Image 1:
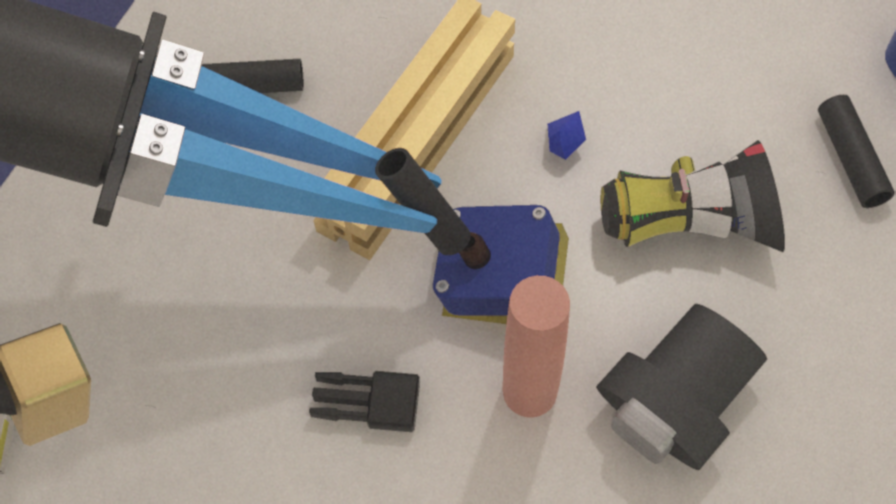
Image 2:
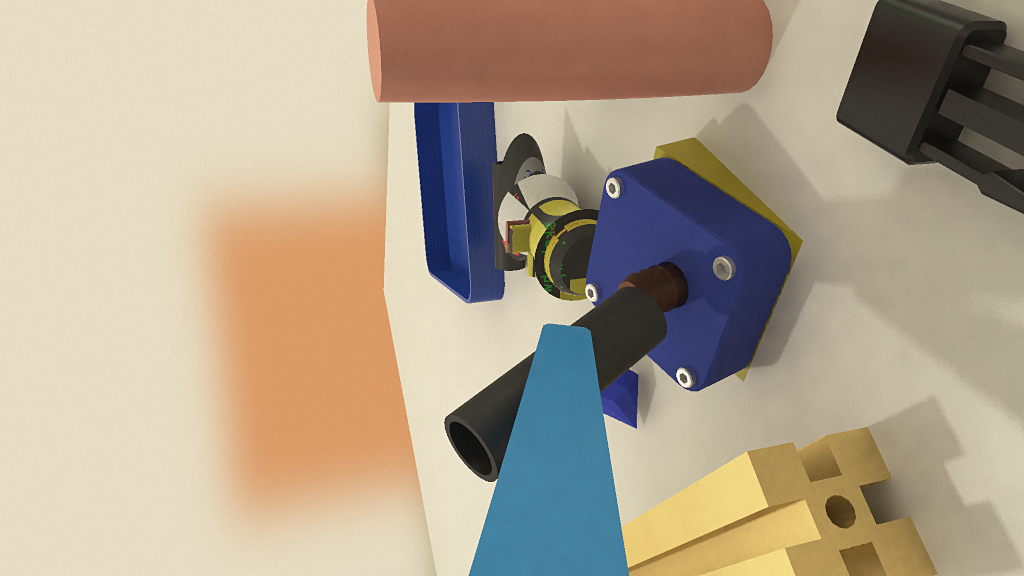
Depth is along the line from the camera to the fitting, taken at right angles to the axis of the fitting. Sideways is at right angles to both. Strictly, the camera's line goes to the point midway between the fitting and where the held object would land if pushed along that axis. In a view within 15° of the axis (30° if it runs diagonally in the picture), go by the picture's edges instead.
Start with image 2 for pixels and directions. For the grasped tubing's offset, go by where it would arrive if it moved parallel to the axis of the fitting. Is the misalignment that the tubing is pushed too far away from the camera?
No
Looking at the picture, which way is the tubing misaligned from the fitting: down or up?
Down
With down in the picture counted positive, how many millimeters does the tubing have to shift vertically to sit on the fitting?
-4.3 mm
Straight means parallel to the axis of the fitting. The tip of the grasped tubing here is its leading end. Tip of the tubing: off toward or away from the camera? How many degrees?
Away, 2°
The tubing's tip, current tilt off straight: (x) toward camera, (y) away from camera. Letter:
y
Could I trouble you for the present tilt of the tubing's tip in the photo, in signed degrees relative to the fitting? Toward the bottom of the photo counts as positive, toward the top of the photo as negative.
-13°
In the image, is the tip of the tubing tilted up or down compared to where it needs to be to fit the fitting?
up
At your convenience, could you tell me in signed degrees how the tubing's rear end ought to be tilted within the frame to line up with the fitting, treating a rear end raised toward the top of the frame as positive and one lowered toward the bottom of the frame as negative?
+13°
